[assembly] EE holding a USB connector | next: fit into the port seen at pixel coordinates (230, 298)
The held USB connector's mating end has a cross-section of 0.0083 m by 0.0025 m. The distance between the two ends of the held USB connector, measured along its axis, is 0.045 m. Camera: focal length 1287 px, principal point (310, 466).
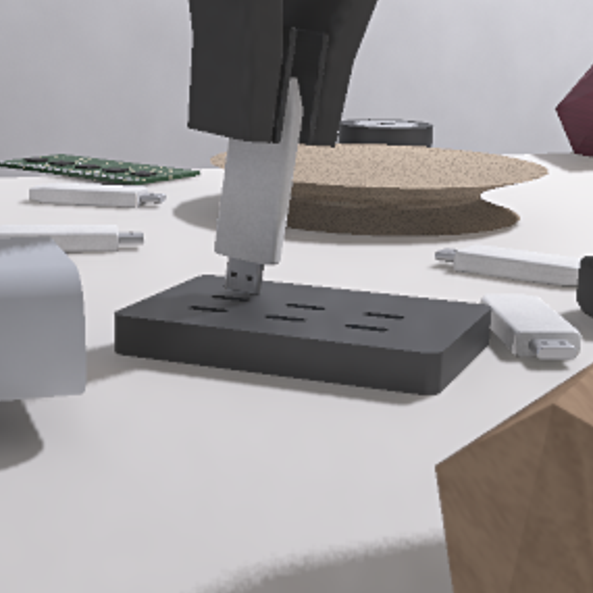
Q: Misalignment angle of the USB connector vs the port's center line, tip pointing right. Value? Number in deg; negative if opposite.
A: -7.6
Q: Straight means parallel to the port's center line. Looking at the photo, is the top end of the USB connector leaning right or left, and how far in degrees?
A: Right, 7.6°
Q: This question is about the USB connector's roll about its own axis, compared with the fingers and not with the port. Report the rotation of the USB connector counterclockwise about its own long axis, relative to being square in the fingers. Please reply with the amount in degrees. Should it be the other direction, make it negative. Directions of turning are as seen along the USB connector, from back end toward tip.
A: 17.5
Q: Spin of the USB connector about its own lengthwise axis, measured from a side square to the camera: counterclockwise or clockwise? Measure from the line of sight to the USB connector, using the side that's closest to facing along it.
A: clockwise
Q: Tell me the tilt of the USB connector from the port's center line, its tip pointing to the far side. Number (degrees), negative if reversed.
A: -1.6
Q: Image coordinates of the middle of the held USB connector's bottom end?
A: (241, 291)
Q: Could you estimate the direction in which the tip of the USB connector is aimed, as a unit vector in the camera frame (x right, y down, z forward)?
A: [-0.16, 0.94, 0.31]
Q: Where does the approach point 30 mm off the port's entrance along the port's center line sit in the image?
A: (231, 151)
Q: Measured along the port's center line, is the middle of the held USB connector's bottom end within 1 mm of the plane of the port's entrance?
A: yes
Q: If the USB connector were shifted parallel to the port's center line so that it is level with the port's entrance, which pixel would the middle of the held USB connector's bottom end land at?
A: (241, 293)
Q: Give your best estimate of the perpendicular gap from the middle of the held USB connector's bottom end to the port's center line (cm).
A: 0.5 cm
